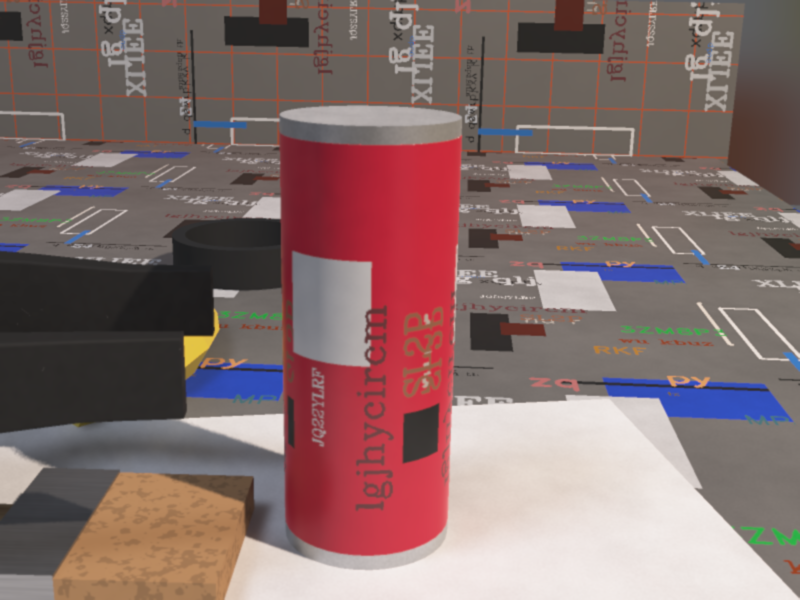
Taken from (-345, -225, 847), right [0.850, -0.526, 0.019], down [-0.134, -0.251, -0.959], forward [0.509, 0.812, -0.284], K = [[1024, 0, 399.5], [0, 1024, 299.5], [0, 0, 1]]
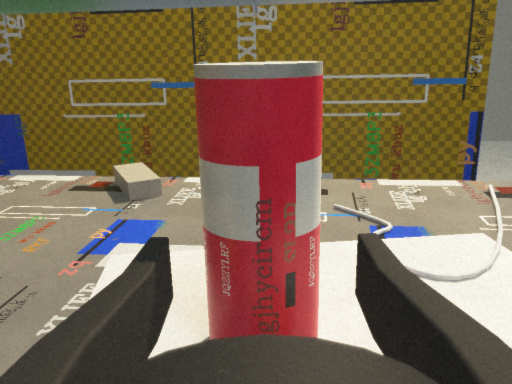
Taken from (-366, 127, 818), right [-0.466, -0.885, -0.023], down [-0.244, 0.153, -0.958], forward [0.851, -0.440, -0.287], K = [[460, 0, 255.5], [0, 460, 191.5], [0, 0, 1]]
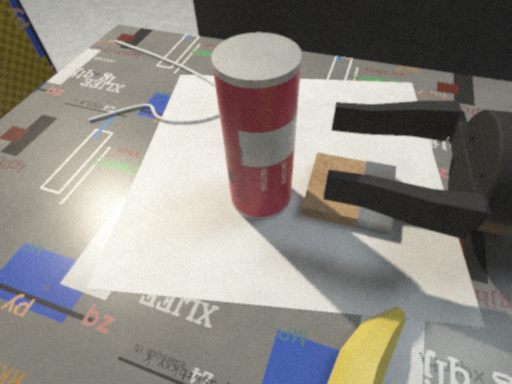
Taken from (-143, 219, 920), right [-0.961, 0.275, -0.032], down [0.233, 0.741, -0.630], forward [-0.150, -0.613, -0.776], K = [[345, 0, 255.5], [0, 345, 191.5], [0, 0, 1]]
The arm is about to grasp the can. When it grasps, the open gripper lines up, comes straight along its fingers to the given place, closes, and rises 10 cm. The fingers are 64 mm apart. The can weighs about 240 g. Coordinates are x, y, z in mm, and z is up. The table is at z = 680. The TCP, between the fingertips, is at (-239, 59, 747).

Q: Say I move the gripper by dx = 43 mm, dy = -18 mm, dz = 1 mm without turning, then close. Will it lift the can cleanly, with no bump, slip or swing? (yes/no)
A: yes

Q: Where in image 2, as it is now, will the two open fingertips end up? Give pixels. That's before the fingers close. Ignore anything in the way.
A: (181, 220) and (326, 217)
